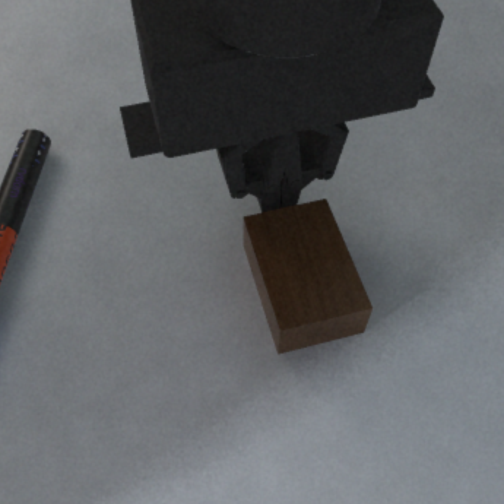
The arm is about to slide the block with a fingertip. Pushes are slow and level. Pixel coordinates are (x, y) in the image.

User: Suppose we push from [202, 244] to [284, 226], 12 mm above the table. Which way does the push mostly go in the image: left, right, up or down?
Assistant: right

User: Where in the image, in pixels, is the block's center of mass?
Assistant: [302, 274]

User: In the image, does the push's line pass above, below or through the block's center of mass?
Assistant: Above it

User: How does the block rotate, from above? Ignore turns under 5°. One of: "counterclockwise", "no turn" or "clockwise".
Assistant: clockwise
